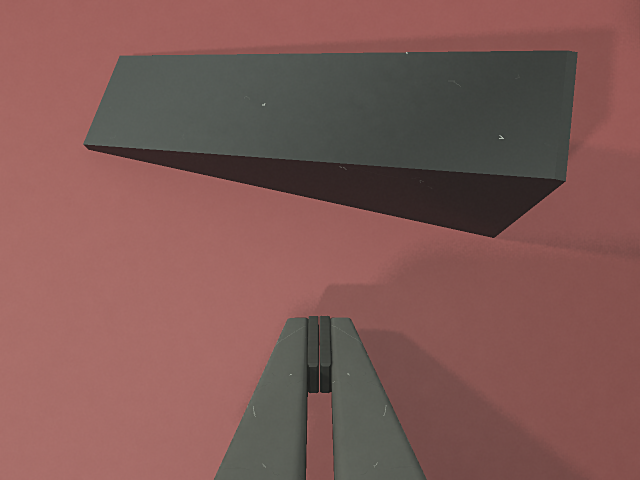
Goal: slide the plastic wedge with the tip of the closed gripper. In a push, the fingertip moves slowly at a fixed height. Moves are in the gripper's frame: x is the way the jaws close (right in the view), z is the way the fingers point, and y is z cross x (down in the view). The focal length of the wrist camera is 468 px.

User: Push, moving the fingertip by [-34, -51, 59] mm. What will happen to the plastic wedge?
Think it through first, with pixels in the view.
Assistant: The push goes from [319, 329] to [191, 39].
In the view, it goes mostly up.
The center of mass is at [358, 134]. Projected to the push's height, it's at [356, 146].
The push's line passes left of the center of mass.
Pushing up, left of the center of mass, turns it clockwise.
Answer: It slides, and turns clockwise by about 30° (seen from above).
